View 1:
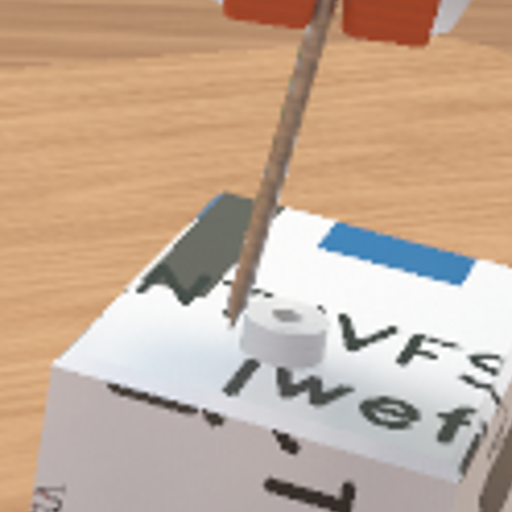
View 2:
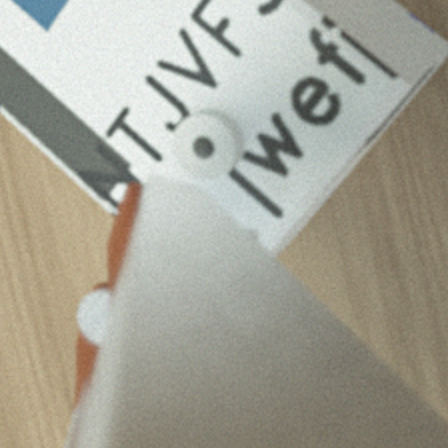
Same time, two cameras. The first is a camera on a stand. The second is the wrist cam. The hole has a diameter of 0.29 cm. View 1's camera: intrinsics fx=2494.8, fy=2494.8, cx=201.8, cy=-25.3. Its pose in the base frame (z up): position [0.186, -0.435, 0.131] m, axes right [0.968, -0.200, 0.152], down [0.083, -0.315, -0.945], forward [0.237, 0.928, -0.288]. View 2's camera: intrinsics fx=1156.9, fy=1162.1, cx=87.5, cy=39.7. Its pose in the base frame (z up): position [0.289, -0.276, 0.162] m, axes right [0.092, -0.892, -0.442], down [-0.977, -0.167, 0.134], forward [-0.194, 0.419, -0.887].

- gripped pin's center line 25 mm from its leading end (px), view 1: (306,66)
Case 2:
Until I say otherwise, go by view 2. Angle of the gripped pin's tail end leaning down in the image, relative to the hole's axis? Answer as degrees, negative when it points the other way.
-7
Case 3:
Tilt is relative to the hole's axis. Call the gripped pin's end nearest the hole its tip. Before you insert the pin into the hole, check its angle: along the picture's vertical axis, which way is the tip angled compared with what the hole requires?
Down
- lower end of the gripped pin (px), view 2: (258,232)
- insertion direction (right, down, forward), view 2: [0.44, -0.13, 0.89]
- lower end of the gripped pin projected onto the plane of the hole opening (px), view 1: (225,354)
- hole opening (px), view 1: (287,315)
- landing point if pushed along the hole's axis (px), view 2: (264,226)
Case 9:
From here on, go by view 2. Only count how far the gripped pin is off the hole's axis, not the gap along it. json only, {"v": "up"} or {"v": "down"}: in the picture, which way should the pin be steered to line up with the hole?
{"v": "up"}
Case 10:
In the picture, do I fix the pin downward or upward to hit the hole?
Fix it upward in the picture.
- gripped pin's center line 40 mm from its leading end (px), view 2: (111,313)
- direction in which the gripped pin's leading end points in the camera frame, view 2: [0.44, -0.02, 0.90]
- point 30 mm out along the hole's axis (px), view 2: (92,215)
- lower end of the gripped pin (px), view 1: (229,329)
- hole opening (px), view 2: (203,147)
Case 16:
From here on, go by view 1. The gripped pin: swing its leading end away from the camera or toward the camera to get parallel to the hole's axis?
away
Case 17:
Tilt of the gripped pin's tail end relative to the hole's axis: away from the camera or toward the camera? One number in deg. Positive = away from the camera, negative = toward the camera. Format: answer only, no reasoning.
3
